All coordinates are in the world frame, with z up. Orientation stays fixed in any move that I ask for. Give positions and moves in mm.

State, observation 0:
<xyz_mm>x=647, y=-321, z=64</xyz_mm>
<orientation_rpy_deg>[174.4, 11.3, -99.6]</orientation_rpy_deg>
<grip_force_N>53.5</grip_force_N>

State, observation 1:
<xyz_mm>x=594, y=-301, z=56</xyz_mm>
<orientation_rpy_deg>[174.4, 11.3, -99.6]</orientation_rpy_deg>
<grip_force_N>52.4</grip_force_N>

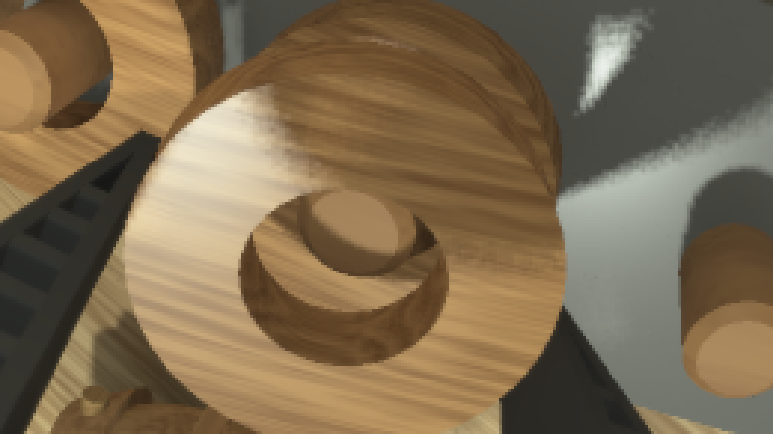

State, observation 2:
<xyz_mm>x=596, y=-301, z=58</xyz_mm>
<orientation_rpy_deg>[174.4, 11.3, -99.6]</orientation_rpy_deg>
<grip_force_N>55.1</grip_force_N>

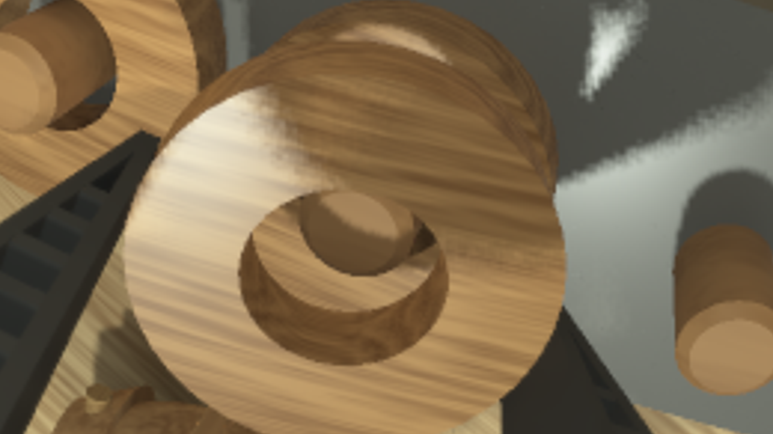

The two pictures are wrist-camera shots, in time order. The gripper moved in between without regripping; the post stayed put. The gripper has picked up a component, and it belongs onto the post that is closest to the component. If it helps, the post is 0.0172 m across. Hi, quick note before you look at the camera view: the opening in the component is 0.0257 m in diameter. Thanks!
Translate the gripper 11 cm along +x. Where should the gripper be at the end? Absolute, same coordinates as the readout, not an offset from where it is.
x=706, y=-301, z=58
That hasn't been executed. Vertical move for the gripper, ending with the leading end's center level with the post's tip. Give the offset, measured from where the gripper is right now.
x=0, y=0, z=-9
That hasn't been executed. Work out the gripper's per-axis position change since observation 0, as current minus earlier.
x=-51, y=20, z=-6
